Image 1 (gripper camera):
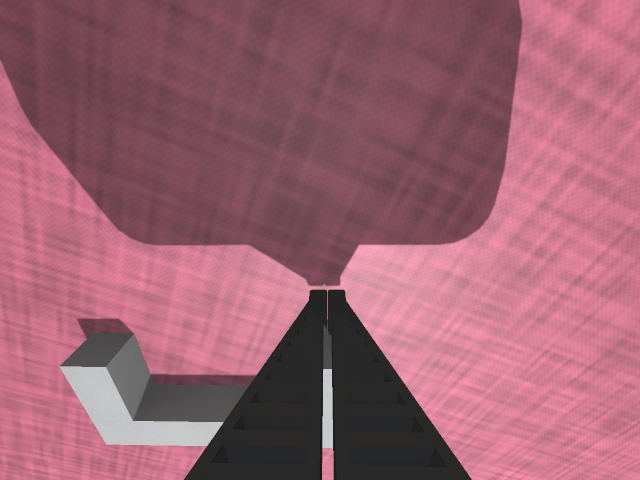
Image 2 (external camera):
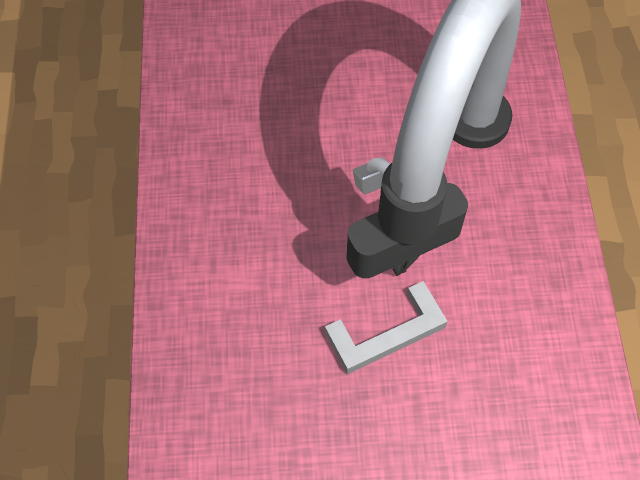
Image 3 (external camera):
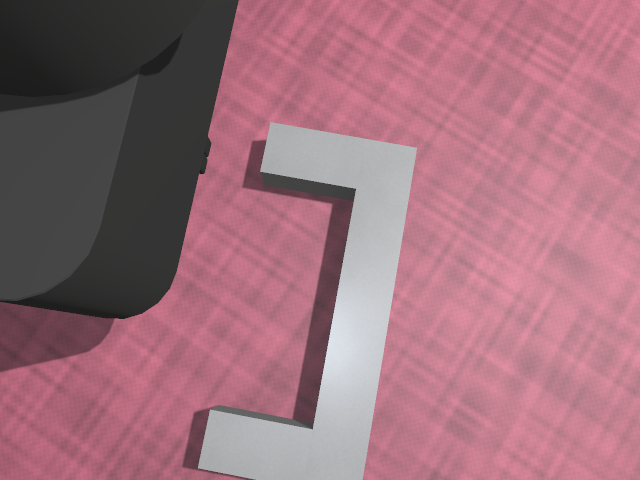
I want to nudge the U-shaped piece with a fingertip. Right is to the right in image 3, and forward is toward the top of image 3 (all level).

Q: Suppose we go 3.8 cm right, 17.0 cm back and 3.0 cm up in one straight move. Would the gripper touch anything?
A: No.
